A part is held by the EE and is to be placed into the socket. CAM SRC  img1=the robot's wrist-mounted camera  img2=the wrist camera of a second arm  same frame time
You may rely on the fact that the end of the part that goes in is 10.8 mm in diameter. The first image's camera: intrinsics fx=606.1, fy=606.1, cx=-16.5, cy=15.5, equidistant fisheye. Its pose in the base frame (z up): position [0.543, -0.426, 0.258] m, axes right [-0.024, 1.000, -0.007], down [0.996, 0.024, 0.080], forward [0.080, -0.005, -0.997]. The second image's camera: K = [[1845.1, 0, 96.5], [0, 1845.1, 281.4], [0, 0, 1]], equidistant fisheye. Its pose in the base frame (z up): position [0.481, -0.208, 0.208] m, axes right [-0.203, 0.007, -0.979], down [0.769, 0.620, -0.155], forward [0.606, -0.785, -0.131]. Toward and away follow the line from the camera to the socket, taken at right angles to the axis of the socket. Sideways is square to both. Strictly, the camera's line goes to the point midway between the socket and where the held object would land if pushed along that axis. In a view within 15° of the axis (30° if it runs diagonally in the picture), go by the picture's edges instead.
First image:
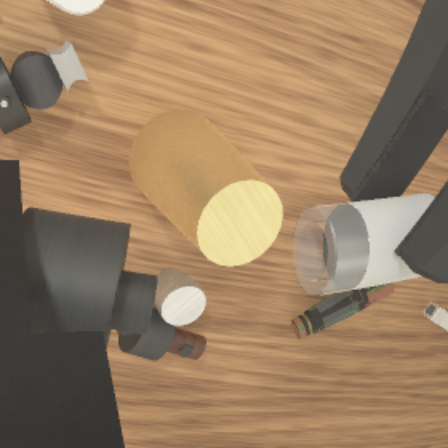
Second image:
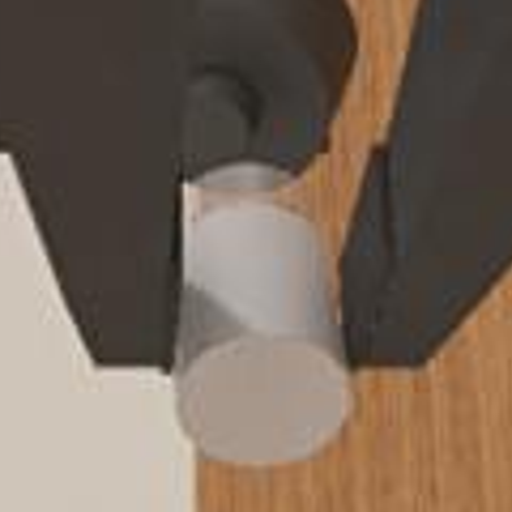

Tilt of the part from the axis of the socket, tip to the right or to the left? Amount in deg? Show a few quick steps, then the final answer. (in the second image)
Tip at (208, 130)
30 mm back along its center line: (265, 15)
If it were straight, that would be at (197, 8)
The difference has a component of 67.1 px to the right
At about 7.37 px/mm, that's 67.1 / 7.37 = 9.1 mm
Its rear end leans asin(9.1 / 30) = 18° that way, so its tip points to the left
Answer: Left, 18°
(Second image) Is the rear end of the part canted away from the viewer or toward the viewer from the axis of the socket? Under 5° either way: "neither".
neither
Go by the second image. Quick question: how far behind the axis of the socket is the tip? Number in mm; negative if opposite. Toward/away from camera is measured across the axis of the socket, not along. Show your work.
The second image: tip at (208, 130), socket at (244, 227)
The first image: tip at (152, 305), socket at (312, 251)
Let g be the gap along the axis, d the offset away from the second image's camera, and s the offset to the right in the second image
s ≈ -3.0 mm
In the second image it looks 12.3 mm out along the axis: 0.6 g - 0.8 d - 0.01 s = 12.3
In the first image it looks 27.9 mm out along the axis: 0.86 g + 0.37 d + 0.34 s = 27.9
Solving: g = 30.4 mm, d = 7.5 mm
Answer: 7.5
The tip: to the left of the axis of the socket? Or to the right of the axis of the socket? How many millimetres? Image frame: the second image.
Left, 3.0 mm
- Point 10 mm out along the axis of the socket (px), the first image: (264, 256)
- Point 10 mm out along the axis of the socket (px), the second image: (238, 173)
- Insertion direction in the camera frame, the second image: [0.00, 0.62, -0.79]
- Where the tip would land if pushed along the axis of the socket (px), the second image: (222, 283)
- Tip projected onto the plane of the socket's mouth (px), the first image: (304, 289)
